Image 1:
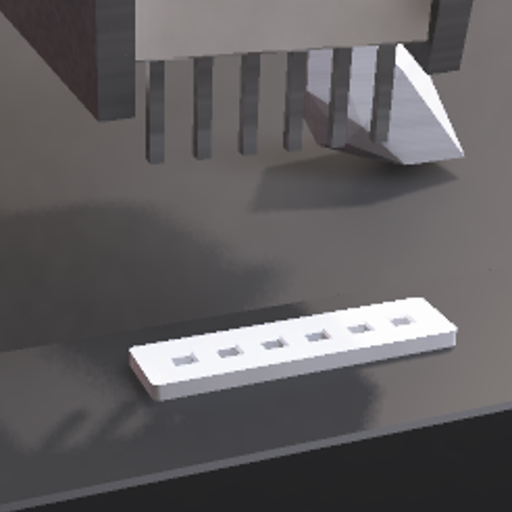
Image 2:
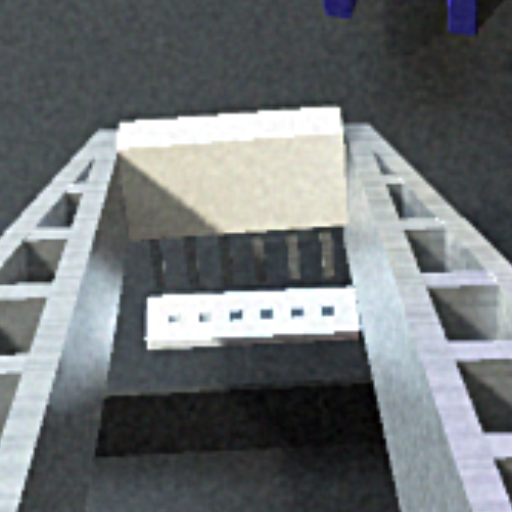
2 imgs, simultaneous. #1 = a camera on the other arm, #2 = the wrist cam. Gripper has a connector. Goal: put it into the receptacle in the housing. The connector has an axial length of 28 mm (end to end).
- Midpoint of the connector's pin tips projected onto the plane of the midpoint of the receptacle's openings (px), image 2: [248, 360]
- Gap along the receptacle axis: 18 mm
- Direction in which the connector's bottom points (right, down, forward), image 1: [-0.04, 0.80, 0.60]
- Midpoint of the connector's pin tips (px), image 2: [244, 279]
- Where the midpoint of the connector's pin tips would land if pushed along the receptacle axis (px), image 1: [271, 303]
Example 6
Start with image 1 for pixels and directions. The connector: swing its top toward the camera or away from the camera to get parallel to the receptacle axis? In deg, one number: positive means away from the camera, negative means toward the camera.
2
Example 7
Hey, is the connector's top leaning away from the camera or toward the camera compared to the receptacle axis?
Toward
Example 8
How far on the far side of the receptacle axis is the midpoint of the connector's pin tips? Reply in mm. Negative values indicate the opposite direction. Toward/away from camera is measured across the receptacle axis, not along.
9
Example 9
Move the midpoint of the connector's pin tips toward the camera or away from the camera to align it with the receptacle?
Toward
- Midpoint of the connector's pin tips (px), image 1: [269, 150]
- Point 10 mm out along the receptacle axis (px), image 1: [294, 251]
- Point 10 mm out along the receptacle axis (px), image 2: [250, 269]
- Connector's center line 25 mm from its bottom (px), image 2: [231, 143]
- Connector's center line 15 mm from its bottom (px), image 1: [276, 4]
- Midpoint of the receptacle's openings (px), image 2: [252, 313]
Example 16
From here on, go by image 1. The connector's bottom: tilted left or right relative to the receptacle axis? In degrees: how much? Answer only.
Left, 3°
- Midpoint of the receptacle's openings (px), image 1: [294, 338]
